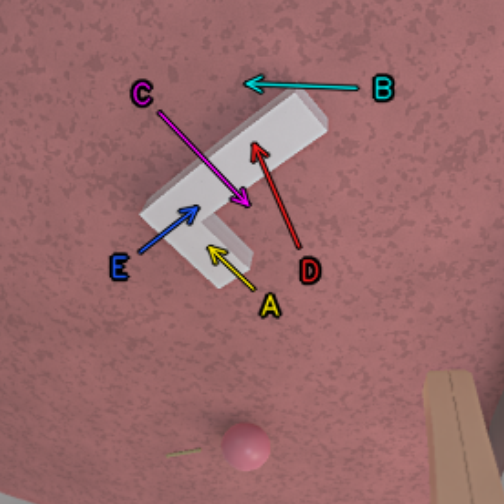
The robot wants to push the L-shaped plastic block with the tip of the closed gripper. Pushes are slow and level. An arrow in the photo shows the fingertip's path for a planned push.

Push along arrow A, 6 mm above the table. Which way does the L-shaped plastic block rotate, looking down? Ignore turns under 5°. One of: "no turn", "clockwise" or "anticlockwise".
clockwise
